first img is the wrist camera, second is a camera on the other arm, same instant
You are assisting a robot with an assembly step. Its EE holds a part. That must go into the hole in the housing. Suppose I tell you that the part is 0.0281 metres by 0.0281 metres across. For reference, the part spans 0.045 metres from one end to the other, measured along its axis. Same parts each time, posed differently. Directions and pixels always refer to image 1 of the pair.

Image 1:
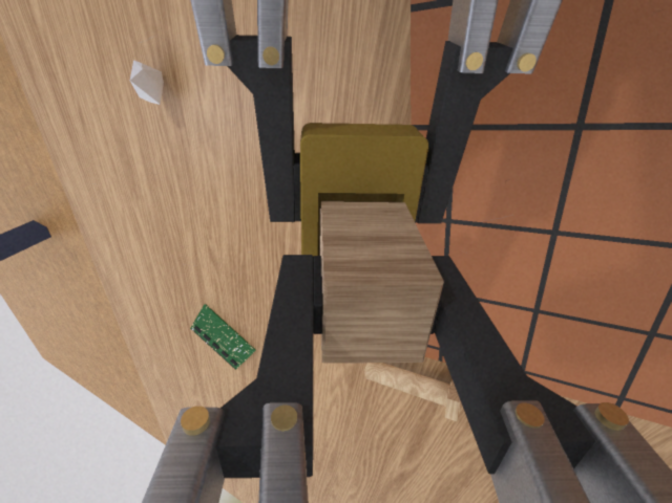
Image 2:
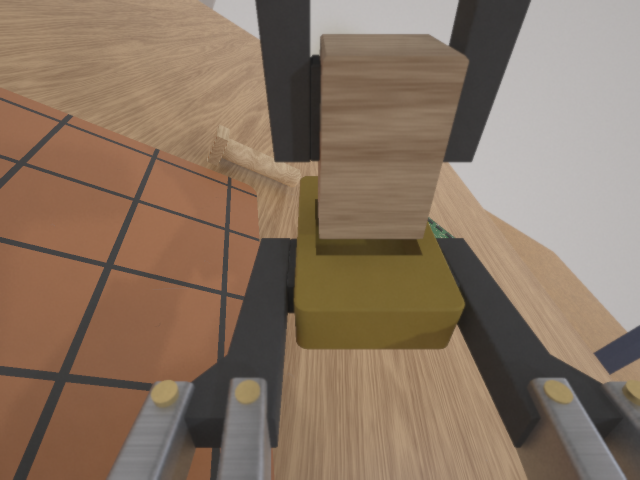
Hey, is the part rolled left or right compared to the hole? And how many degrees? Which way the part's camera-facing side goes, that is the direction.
0°
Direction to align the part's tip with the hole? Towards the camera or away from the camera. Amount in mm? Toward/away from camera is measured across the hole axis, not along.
0.0 mm
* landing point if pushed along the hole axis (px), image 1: (358, 231)

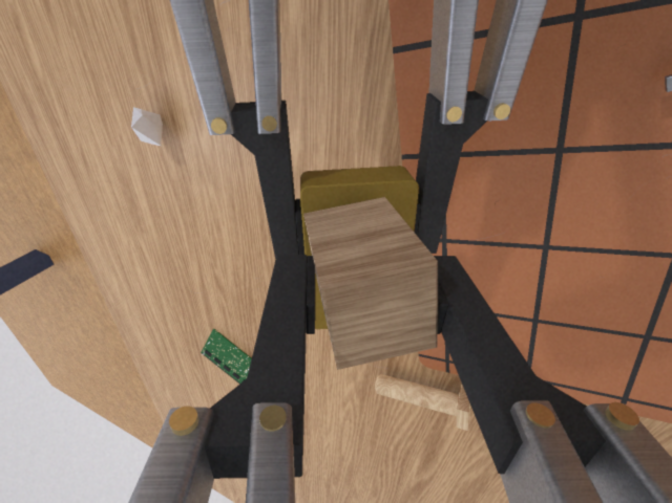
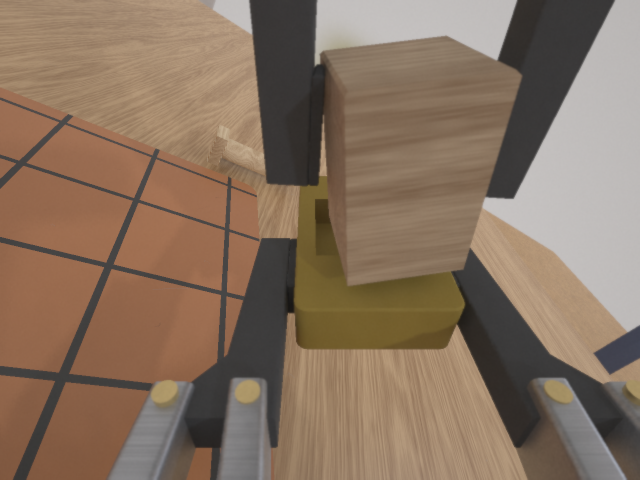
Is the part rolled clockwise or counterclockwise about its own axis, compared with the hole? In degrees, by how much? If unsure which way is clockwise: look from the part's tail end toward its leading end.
counterclockwise, 7°
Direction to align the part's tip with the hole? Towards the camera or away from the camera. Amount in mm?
away, 15.7 mm
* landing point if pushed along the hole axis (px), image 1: (347, 233)

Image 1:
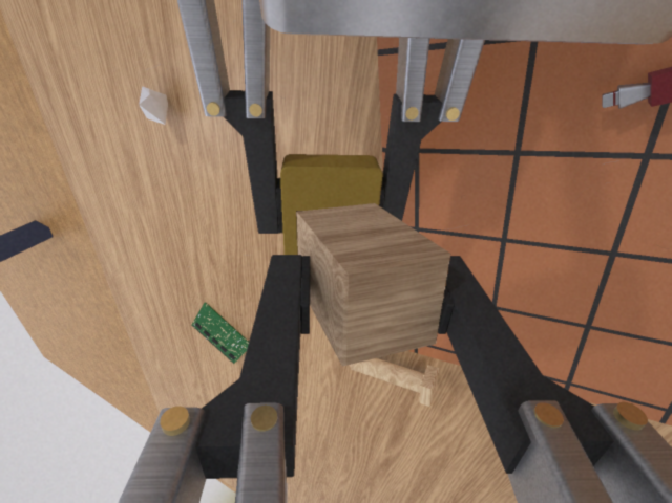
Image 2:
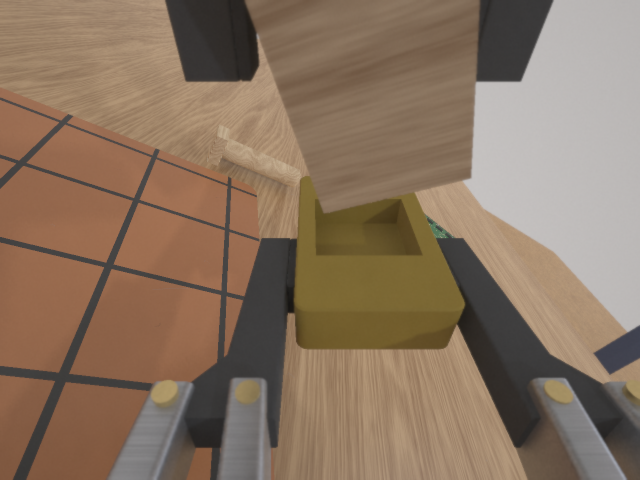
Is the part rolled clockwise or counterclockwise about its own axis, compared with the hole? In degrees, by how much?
0°
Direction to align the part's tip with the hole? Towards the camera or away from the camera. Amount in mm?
away, 16.4 mm
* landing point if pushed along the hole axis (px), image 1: (332, 207)

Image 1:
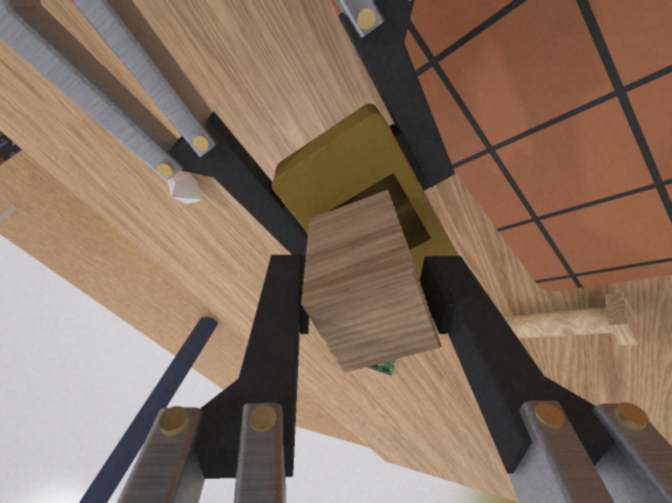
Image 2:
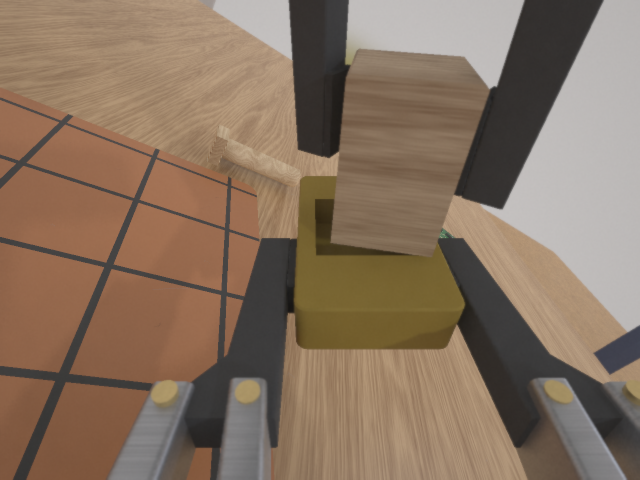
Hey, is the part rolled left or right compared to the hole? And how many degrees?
right, 10°
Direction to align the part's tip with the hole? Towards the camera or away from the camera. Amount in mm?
towards, 1.4 mm
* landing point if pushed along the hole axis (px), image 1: (361, 235)
